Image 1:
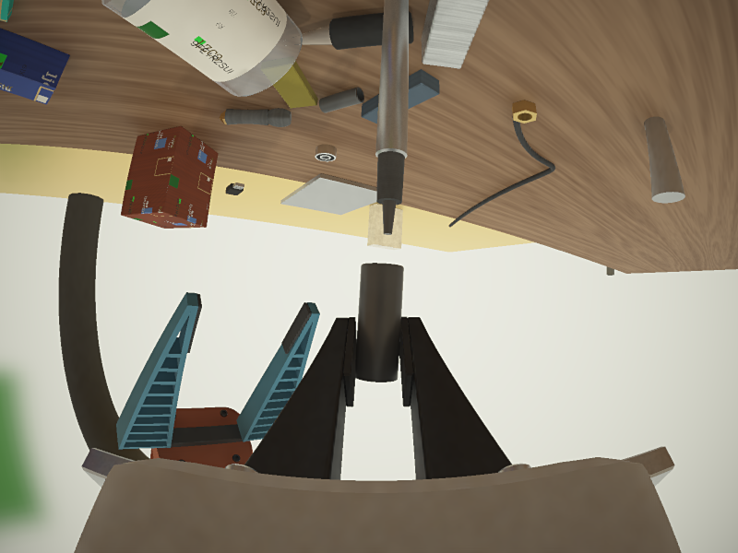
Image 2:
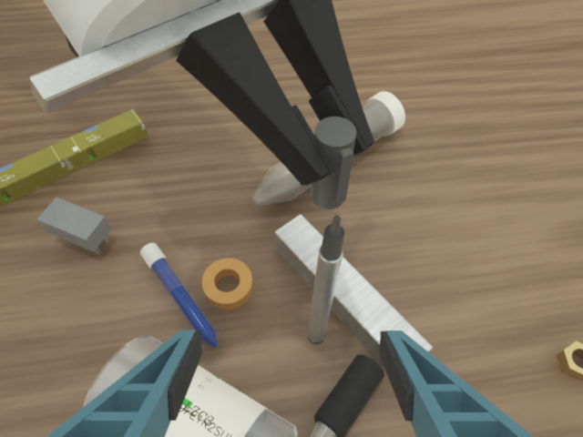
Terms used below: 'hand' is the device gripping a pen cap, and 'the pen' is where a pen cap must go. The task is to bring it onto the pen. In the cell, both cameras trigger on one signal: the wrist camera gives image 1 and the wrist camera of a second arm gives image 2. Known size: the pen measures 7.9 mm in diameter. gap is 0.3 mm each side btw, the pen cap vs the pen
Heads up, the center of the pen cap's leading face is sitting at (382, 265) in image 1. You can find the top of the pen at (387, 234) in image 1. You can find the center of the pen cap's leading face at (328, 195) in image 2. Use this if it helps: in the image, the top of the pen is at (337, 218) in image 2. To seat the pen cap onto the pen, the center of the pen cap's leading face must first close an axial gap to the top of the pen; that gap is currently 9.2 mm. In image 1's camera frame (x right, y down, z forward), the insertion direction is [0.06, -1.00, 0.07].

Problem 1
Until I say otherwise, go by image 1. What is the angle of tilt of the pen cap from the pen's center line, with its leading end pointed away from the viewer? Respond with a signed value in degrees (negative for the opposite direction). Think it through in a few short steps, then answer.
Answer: Leading end at (382, 265)
20 mm back along its center line: (378, 343)
If it were straight, that would be at (378, 343)
The difference has a component of 0.2 px toward the viewer
At about 0.47 px/mm, that's 0.2 / 0.47 = 0.4 mm
Its rear end leans asin(0.4 / 20) = 1° that way, so its leading end points away from the viewer
Final answer: +1
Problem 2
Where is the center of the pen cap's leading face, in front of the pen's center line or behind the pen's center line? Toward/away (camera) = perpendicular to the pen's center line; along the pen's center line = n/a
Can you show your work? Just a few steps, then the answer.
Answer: Image 1: leading end at (382, 265), pen at (387, 234)
Image 2: leading end at (328, 195), pen at (337, 218)
Let g be the gap along the axis, d the offset away from image 1's camera, and s the offset to the right in image 1
s ≈ -0.9 mm
In image 1 it looks 8.2 mm out along the axis: 0.98 g + 0.19 d = 8.2
In image 2 it looks -4.0 mm across the axis (right is positive): 0.81 d + 0.58 s = -4.0
Solving: g = 9.2 mm, d = -4.3 mm
Final answer: in front
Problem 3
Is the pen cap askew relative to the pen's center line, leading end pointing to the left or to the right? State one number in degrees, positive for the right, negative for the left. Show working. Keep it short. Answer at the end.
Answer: Leading end at (382, 265)
20 mm back along its center line: (378, 343)
If it were straight, that would be at (378, 343)
The difference has a component of 0.1 px to the right
At about 3.9 px/mm, that's 0.1 / 3.9 = 0.0 mm
Its rear end leans asin(0.0 / 20) = 0° that way
Final answer: 0
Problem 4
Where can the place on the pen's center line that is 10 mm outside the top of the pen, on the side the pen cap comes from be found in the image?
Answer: (385, 270)
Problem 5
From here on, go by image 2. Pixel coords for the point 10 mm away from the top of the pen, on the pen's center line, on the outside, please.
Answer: (340, 200)
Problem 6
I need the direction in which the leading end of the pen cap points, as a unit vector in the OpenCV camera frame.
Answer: [-0.01, 0.55, 0.83]
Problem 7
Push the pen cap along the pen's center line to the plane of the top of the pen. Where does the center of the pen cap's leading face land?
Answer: (325, 211)
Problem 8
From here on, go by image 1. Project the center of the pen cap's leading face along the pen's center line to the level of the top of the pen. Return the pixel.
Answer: (384, 230)
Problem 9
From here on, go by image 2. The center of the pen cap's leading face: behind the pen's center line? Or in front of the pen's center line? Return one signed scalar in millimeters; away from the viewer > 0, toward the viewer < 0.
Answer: +1.8
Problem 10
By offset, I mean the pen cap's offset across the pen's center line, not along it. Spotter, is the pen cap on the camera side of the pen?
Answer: No
